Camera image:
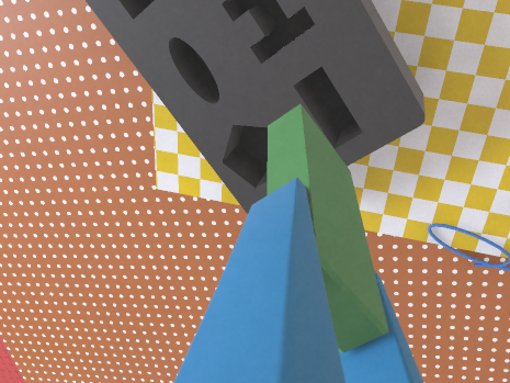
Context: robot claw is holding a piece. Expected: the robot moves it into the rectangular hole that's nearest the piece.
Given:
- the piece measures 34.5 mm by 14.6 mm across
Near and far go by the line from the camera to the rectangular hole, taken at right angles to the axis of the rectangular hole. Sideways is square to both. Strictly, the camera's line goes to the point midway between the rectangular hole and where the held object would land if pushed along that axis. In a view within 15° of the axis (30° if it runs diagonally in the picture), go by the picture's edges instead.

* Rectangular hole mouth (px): [328, 109]
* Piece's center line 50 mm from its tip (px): [320, 228]
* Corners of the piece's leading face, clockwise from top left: [272, 124], [299, 106], [345, 168], [319, 184]
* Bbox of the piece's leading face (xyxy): [272, 106, 345, 184]
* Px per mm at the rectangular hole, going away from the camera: 2.1
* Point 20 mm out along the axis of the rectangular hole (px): [321, 122]
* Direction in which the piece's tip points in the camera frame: [-0.03, -0.62, 0.78]
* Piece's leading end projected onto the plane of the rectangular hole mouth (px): [328, 110]

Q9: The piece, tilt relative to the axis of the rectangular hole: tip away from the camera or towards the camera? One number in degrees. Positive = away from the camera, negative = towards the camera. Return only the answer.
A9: -2

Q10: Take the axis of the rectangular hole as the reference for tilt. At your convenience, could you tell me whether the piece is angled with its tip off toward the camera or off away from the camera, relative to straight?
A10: Toward

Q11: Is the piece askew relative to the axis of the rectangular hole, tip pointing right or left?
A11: Left

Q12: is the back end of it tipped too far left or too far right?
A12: right
